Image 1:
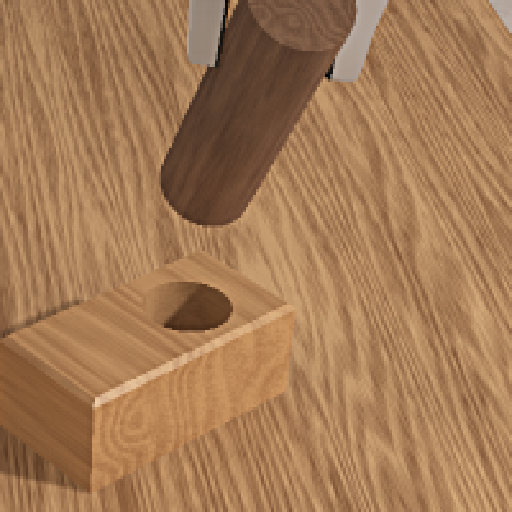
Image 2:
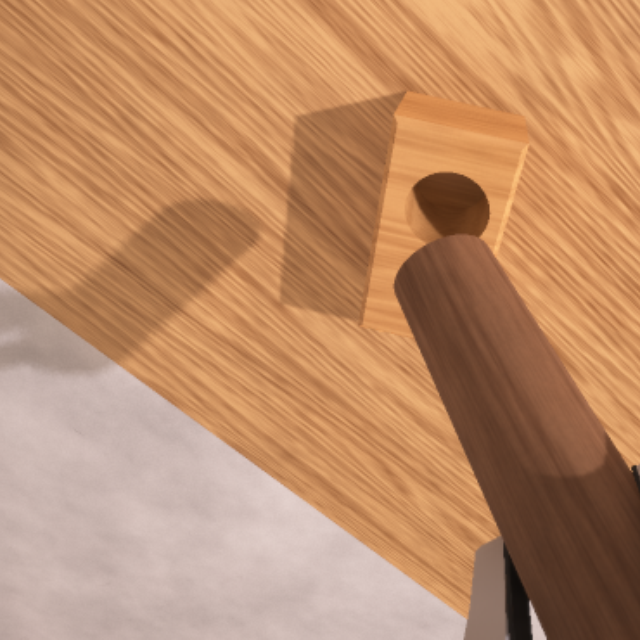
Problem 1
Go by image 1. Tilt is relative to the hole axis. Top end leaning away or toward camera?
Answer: toward
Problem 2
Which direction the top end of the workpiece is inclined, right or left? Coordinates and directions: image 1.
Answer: It is inclined to the right.
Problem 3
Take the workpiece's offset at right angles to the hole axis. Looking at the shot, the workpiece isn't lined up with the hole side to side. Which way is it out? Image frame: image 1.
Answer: Right
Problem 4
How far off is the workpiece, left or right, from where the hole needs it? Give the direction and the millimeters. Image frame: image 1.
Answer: 2.5 mm right
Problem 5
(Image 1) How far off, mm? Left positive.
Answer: -2.5 mm
